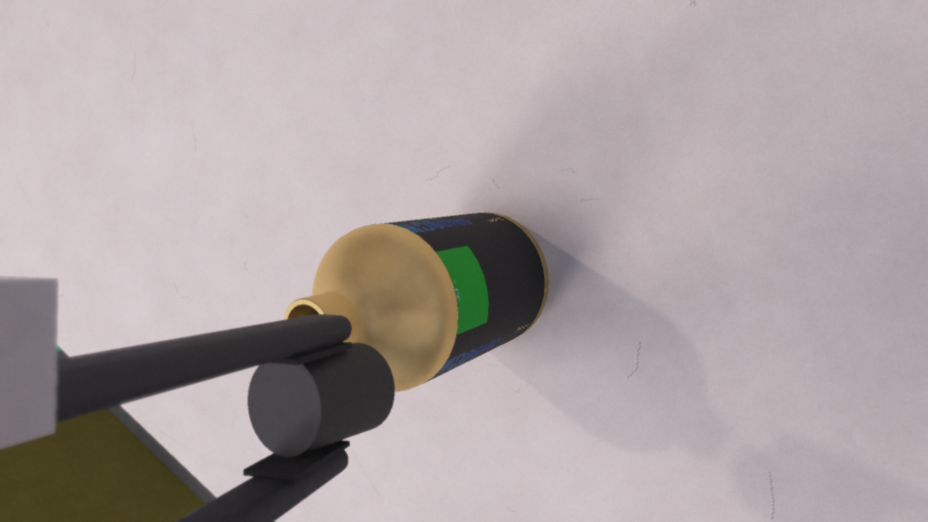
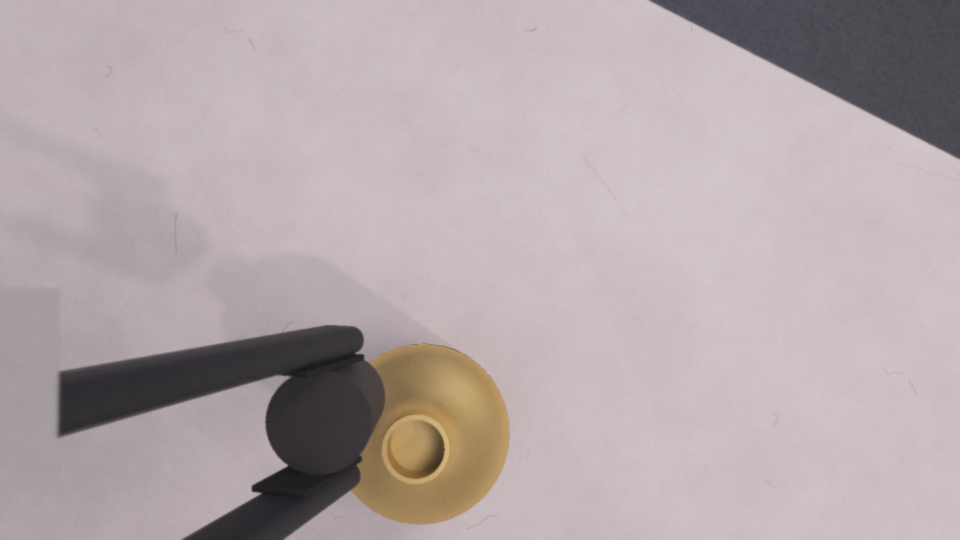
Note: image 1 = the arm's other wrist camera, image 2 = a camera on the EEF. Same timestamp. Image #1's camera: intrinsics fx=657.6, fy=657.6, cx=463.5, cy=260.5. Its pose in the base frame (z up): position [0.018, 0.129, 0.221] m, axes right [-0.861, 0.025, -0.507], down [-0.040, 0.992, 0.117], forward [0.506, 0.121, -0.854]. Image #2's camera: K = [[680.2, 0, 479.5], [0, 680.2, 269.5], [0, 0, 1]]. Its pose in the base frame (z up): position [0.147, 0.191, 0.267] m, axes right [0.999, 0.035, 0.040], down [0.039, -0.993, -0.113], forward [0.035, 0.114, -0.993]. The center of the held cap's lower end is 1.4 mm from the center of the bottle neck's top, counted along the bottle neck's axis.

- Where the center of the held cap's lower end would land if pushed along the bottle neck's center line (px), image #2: x=341, y=396
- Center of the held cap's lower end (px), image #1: x=360, y=386
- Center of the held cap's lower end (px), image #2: x=340, y=397

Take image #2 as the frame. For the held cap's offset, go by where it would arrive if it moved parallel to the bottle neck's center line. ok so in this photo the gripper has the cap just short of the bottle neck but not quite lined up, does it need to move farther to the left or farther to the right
farther to the right

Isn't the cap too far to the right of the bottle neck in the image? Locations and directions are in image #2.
No
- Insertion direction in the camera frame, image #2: [-0.04, 0.11, 0.99]

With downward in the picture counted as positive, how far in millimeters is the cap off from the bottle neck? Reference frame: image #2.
-12.5 mm

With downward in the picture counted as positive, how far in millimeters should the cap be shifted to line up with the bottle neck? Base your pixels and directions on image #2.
+12.5 mm
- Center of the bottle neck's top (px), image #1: x=306, y=330
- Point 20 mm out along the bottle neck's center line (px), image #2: x=410, y=463
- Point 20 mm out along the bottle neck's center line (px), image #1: x=244, y=348
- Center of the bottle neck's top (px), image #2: x=415, y=449

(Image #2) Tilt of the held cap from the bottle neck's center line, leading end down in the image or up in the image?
Up

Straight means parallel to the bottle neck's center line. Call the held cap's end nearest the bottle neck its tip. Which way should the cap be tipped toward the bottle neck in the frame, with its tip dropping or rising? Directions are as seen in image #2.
dropping
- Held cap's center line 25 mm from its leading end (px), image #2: x=319, y=421
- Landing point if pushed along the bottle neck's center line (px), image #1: x=363, y=384
